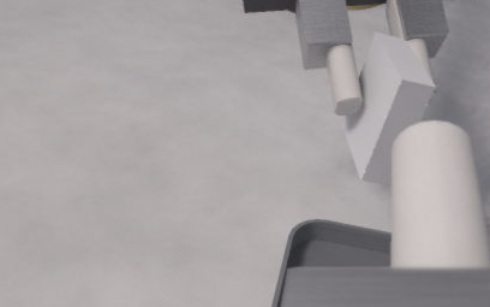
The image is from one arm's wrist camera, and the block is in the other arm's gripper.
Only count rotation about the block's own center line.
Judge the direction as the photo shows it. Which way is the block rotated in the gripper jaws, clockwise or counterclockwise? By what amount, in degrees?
19 degrees clockwise
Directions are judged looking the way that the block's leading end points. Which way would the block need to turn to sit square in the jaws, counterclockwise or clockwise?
Clockwise
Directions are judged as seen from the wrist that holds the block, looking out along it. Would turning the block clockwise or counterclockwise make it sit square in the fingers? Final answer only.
Clockwise
